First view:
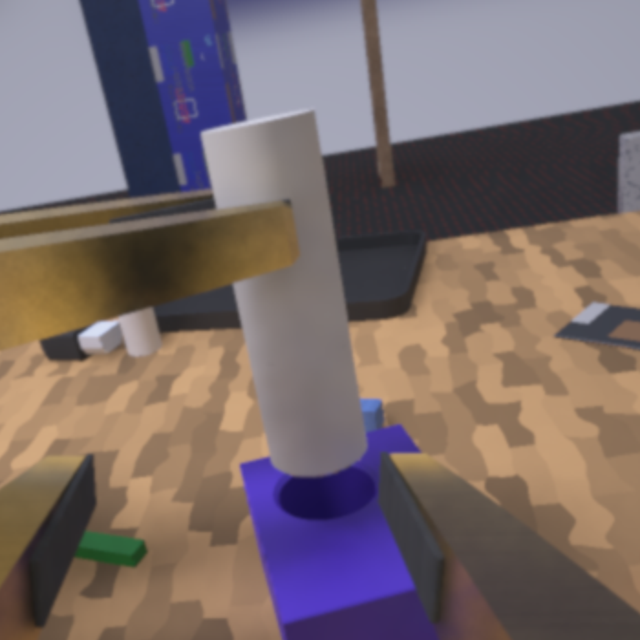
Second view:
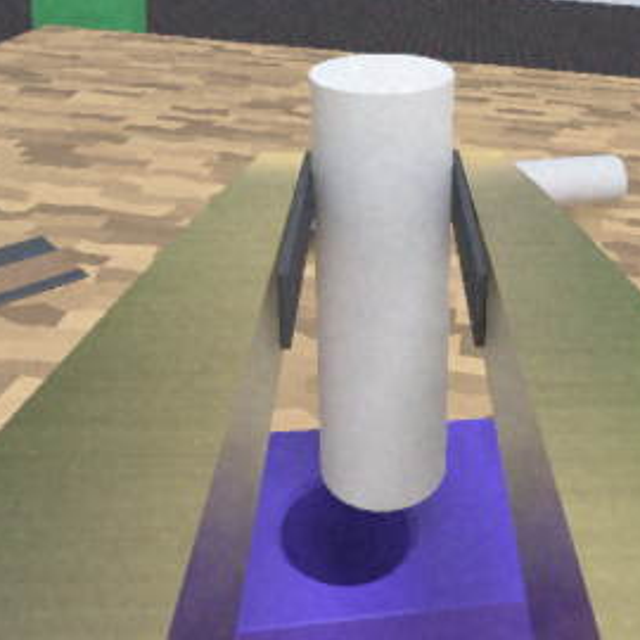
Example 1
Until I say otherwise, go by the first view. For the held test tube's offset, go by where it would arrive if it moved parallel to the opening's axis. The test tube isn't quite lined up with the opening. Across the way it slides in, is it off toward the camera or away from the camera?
toward

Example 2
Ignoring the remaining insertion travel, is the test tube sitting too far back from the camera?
No.

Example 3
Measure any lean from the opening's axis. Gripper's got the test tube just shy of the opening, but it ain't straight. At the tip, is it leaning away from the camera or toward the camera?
Toward

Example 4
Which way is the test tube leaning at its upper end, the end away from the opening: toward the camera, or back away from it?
Back away from it
